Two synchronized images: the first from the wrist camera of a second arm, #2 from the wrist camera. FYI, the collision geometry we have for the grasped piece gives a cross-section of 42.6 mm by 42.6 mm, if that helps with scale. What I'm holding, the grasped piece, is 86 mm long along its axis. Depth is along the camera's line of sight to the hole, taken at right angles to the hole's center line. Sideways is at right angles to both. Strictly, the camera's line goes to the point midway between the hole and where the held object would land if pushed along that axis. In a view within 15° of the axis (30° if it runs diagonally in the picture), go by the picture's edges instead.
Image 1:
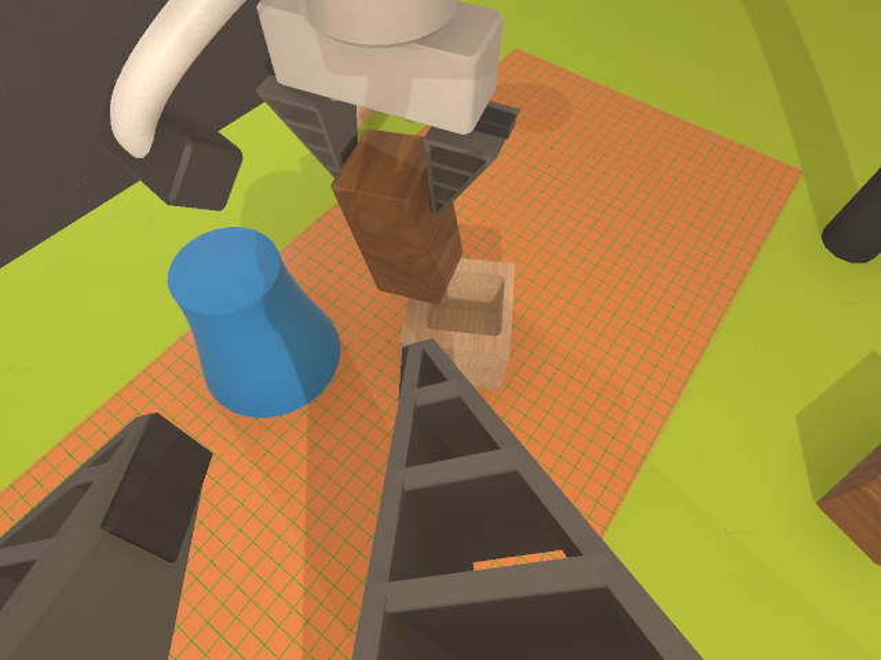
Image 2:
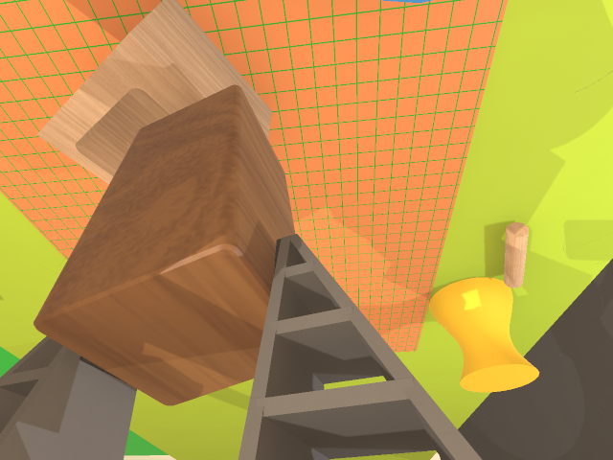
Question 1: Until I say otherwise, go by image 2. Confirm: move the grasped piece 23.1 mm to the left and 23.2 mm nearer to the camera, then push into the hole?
Not yet. That move goes the wrong way. Tilt the grasped piece's back end 3.2 degrees to the left and 9.7 degrees further from the camera, pivoting on its tip. Roll it 15.1 degrees anticlockwise, as seen from its back end. Shift the grasped piece 23.1 mm to the left and 23.2 mm further from the camera. Then slide it straight in.
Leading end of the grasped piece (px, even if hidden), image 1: [420, 270]
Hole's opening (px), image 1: [466, 301]
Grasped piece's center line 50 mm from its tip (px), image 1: [402, 214]
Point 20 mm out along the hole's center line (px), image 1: [468, 282]
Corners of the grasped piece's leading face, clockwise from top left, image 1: [404, 239], [463, 251], [438, 304], [377, 289]
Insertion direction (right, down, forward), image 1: [-0.02, 0.50, 0.86]
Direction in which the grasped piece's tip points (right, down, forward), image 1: [0.16, 0.50, 0.85]
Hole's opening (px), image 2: [151, 156]
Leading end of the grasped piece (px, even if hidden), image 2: [216, 154]
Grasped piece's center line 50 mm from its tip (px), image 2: [206, 235]
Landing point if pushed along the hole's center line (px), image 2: [220, 141]
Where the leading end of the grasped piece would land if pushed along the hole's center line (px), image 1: [420, 279]

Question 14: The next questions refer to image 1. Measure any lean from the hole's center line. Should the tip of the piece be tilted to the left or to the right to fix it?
The tip should be tilted to the left.

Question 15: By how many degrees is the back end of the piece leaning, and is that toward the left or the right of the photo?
10.2°, toward the left.
